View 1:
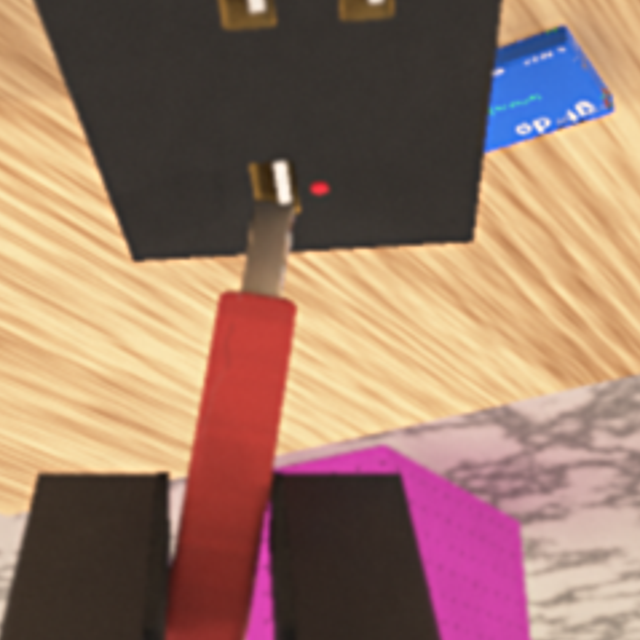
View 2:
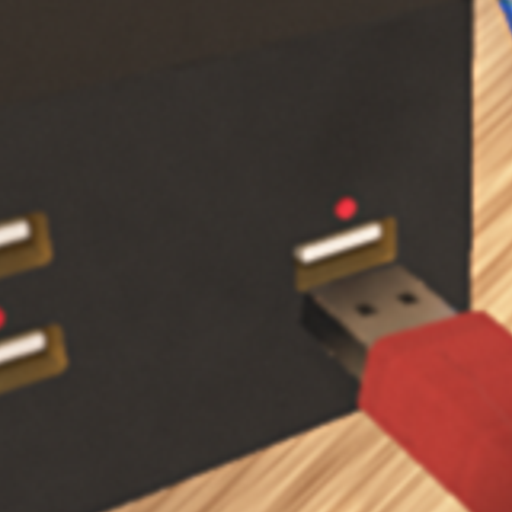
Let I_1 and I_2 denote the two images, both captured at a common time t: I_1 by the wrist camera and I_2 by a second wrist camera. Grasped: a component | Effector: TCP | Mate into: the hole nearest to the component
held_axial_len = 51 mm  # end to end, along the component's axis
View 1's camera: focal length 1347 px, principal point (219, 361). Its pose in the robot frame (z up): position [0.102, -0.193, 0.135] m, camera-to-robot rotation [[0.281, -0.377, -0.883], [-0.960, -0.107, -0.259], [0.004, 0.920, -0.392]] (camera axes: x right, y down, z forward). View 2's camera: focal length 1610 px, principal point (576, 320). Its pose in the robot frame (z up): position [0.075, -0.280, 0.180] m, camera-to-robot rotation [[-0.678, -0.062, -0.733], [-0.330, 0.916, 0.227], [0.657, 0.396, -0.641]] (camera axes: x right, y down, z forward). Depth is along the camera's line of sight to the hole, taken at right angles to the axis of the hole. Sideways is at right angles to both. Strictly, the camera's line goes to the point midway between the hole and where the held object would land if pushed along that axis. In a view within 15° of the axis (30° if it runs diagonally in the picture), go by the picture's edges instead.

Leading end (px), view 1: (273, 224)
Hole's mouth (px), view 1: (275, 189)
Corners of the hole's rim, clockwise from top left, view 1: (249, 163), (293, 160), (300, 213), (258, 216)
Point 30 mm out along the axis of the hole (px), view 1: (280, 418)
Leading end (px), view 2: (349, 293)
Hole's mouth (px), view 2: (346, 253)
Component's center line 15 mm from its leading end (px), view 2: (440, 373)
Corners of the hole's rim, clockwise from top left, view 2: (294, 248), (394, 215), (395, 258), (296, 292)
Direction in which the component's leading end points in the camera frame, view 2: [-0.66, -0.53, 0.53]
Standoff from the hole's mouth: 7.4 mm
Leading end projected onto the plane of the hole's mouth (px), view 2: (309, 266)
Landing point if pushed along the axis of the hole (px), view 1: (271, 169)

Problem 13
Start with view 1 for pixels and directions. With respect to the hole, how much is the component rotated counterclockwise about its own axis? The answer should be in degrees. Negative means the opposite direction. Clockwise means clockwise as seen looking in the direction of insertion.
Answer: -7

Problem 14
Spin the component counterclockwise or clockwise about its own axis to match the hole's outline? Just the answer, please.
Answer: Counterclockwise

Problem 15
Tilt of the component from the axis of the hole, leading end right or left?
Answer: Right

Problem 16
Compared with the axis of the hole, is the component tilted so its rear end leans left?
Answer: Yes

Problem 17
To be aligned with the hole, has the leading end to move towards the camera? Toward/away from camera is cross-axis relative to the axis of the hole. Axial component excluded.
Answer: No

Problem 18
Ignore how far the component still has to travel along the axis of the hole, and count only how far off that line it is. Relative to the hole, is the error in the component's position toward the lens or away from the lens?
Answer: Toward the lens

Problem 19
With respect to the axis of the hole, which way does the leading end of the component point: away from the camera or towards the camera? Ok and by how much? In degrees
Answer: 2 deg towards

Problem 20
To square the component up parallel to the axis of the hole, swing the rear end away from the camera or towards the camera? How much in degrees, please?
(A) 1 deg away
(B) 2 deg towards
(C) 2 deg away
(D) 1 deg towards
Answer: B

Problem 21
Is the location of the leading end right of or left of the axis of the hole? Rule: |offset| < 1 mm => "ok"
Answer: ok
